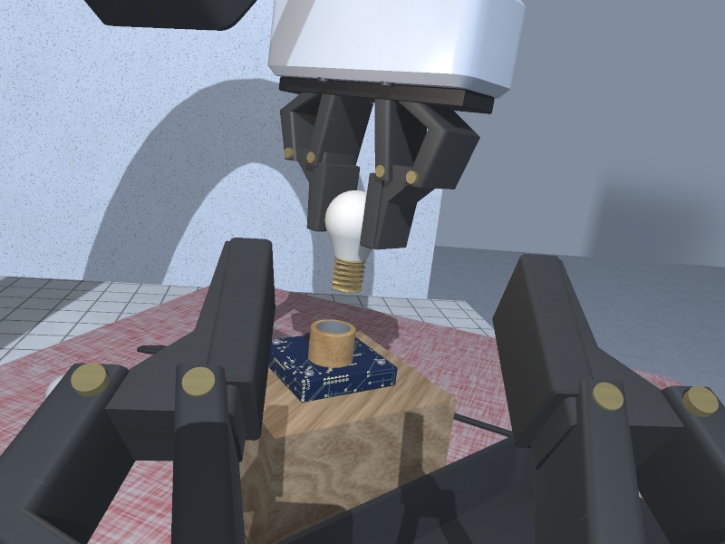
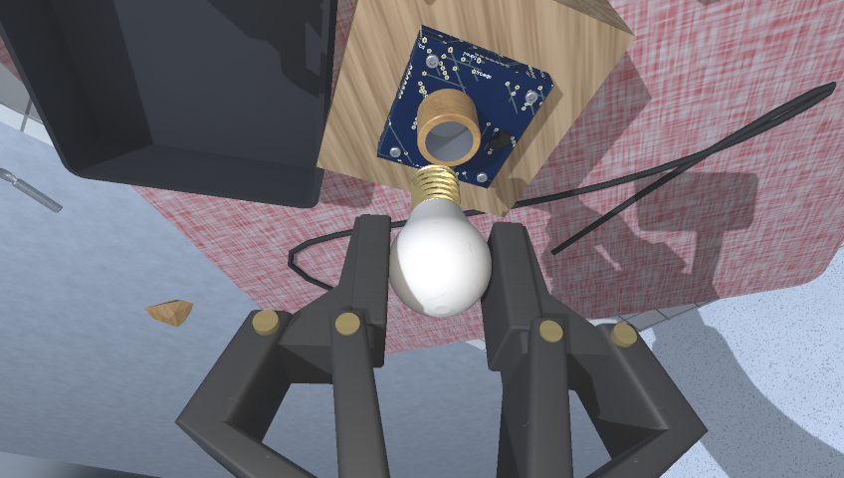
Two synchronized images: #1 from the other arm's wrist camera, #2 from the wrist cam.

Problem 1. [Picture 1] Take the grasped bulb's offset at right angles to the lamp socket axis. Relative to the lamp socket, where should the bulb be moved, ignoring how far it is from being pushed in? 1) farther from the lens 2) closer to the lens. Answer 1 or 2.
1
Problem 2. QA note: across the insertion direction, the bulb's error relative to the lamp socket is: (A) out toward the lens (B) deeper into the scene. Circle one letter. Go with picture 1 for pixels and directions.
A
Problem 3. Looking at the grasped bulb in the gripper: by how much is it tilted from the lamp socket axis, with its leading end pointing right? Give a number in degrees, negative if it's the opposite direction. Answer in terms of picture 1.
-1
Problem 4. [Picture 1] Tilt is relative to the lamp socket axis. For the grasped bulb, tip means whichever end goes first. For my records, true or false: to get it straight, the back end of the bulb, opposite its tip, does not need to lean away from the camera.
True
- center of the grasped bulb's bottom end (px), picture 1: (346, 288)
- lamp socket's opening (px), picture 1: (333, 327)
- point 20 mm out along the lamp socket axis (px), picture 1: (337, 284)
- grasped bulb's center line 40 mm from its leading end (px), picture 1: (358, 196)
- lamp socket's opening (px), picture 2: (449, 142)
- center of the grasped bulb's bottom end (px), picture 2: (434, 181)
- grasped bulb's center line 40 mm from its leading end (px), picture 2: (441, 301)
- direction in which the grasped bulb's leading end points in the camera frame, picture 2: [-0.02, -0.77, 0.64]
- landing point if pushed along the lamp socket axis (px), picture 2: (432, 141)
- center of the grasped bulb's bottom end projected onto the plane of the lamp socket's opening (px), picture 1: (341, 331)
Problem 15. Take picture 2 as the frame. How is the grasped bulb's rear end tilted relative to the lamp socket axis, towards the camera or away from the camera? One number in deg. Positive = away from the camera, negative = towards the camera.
2
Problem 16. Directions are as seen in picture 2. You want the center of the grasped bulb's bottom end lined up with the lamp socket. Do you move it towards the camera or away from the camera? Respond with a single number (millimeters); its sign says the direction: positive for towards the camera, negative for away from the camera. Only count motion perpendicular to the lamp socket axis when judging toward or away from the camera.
-1.0
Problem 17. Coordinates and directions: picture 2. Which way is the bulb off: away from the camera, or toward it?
toward
